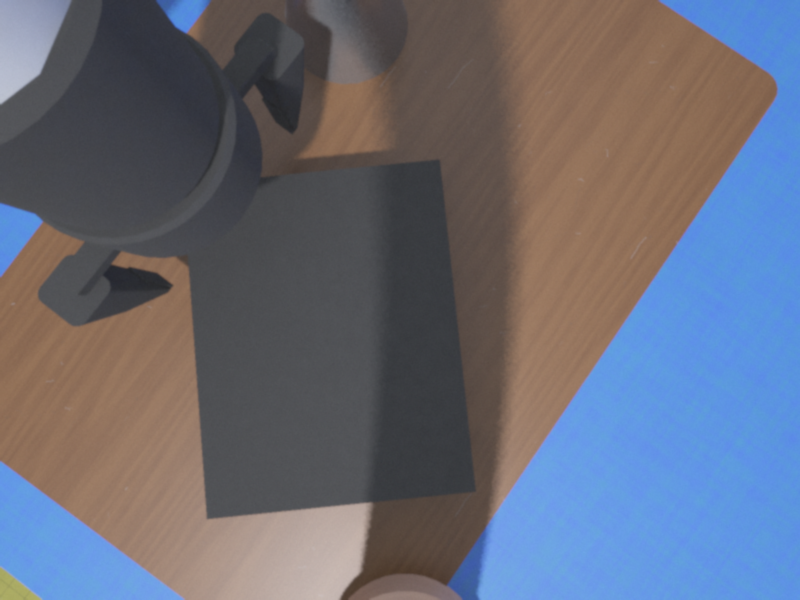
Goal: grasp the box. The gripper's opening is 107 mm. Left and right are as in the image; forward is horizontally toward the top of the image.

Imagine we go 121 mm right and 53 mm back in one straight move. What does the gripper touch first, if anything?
The box
